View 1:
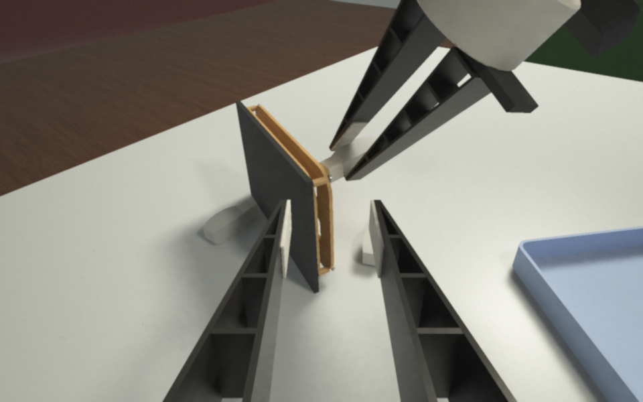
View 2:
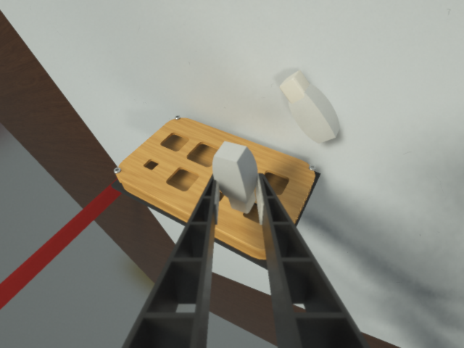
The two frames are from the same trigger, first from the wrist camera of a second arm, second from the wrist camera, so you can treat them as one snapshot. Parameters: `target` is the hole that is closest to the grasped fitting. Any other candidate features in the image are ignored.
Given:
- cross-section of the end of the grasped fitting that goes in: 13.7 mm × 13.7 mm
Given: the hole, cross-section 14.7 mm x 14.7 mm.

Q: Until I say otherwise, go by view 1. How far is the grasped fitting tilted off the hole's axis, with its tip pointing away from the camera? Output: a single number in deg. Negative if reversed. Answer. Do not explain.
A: -4
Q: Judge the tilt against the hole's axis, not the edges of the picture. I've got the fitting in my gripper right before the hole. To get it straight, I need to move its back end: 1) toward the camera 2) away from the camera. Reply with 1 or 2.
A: 1
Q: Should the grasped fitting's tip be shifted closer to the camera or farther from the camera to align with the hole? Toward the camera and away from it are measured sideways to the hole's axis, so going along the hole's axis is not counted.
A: closer
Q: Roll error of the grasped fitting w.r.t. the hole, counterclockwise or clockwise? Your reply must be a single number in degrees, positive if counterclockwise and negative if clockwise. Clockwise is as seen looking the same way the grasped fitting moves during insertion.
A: 1
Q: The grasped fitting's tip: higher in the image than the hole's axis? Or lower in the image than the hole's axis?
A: higher
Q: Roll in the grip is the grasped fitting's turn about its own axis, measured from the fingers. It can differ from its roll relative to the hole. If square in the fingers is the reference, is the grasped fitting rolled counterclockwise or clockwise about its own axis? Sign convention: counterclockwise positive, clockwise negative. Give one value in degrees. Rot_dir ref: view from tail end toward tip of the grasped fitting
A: -28
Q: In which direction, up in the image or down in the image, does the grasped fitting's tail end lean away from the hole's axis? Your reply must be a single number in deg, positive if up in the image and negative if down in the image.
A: 9
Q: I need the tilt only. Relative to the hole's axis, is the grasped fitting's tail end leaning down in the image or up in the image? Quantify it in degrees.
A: up, 9 degrees
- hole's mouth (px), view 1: (315, 187)
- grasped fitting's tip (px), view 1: (324, 172)
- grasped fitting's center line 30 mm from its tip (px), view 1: (356, 156)
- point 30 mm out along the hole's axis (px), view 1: (352, 176)
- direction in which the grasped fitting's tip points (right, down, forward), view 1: [-0.81, 0.43, -0.39]
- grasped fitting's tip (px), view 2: (243, 203)
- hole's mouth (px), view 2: (255, 212)
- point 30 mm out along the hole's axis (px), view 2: (258, 186)
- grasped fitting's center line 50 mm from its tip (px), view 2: (230, 152)
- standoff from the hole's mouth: 11 mm
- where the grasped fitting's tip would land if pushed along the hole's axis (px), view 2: (243, 212)
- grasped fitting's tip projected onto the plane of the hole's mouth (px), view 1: (310, 177)
